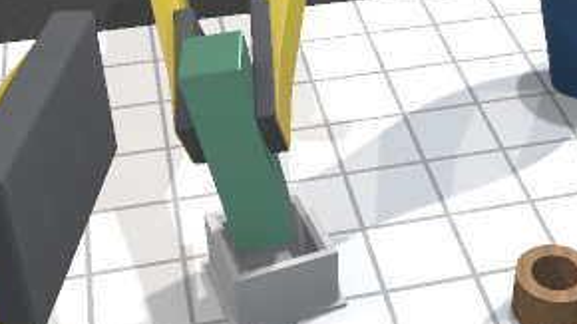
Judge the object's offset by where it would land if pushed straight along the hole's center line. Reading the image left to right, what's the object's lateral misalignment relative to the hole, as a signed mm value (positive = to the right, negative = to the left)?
-1.0 mm
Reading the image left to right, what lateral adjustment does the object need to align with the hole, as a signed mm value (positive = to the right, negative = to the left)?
+1.0 mm
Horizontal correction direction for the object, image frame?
right
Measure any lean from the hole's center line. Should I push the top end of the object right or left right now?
Right
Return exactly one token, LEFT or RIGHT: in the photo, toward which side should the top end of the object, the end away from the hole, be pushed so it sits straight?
RIGHT
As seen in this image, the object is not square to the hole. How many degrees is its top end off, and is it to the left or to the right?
9 degrees, to the left
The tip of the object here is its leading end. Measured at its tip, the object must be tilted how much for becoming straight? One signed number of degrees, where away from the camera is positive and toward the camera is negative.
-5°
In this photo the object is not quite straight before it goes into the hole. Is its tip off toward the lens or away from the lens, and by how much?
Away from the lens, 5°
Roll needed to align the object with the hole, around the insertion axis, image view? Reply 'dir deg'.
ccw 20
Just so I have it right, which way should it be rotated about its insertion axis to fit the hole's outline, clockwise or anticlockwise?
Anticlockwise
